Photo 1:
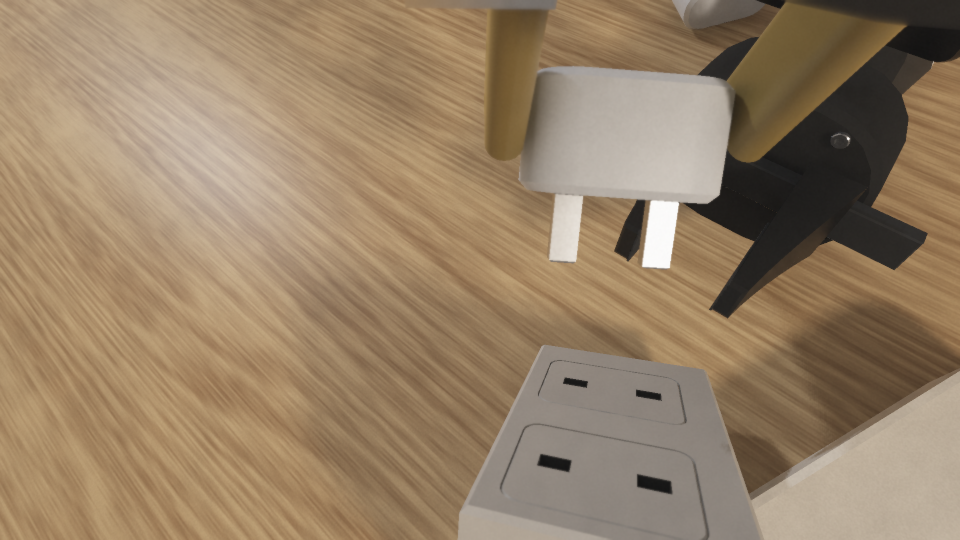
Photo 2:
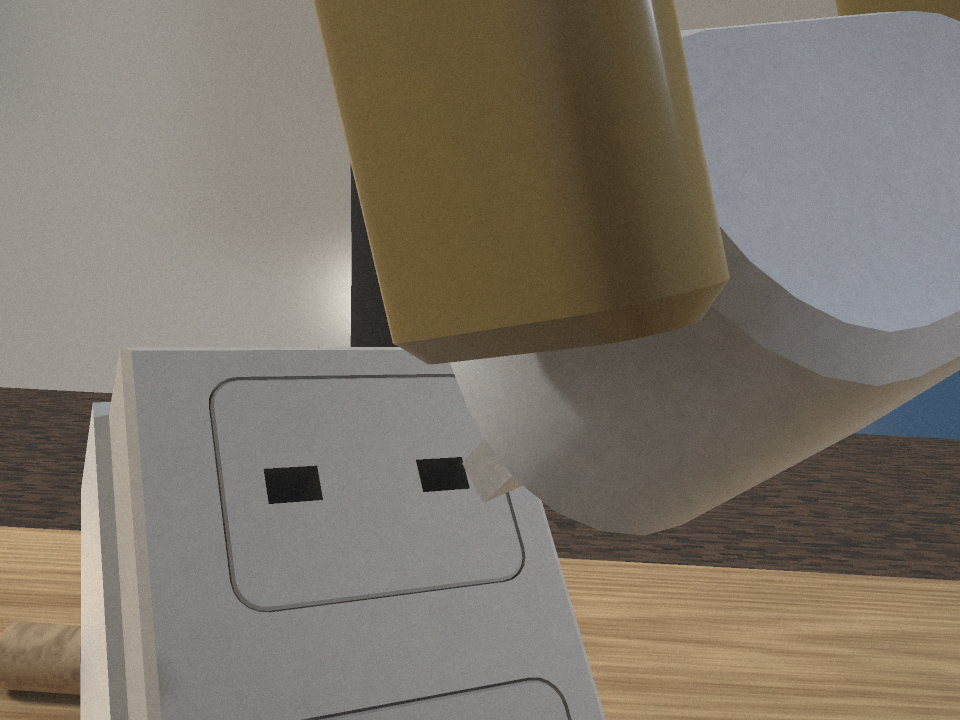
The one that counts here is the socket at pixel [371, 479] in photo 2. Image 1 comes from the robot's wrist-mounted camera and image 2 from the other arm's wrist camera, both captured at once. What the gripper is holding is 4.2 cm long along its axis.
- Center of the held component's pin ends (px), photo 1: (607, 264)
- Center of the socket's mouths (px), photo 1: (603, 473)
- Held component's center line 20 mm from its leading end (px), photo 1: (617, 179)
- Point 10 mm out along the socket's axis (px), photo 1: (608, 432)
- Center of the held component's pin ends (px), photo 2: (586, 436)
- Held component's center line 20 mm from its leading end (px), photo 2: (708, 328)
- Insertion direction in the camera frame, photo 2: [-0.38, 0.51, 0.77]
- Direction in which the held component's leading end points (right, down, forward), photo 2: [-0.38, 0.49, 0.78]
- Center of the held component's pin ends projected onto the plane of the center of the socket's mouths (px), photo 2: (428, 587)
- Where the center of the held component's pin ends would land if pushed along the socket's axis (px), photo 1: (587, 433)
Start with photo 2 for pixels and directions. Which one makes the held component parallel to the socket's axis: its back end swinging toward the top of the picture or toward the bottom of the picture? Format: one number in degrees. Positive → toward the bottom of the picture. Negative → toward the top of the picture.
-2
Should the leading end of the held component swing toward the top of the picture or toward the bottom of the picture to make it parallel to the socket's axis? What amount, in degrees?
2° down
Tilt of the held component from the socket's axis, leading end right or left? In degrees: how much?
0°
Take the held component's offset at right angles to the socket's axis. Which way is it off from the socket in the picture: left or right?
Right
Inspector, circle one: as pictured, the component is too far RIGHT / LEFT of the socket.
Right
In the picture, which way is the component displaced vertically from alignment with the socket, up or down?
Down
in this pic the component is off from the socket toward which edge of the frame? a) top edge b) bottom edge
b
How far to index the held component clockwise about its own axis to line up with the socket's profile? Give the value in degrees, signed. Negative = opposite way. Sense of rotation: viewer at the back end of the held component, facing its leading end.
17
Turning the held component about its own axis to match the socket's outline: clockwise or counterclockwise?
Clockwise
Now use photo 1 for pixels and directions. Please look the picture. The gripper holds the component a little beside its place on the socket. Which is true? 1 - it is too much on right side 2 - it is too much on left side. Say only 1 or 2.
2
